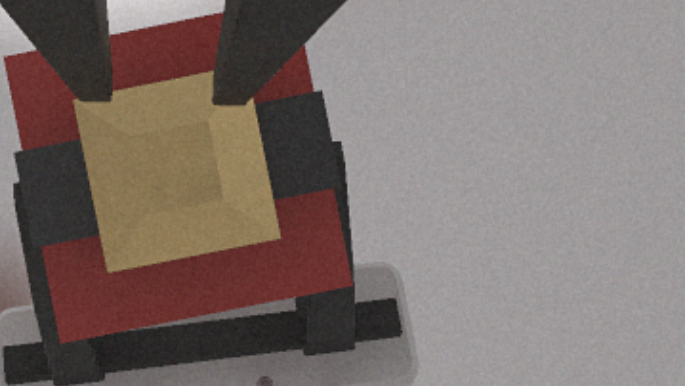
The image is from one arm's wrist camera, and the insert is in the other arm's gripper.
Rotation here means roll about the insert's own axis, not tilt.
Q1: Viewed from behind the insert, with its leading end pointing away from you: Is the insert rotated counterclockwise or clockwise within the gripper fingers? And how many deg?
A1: clockwise, 4°
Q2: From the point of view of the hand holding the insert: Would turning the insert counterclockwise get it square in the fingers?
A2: yes
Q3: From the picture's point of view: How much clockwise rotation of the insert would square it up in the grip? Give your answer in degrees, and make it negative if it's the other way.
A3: 4
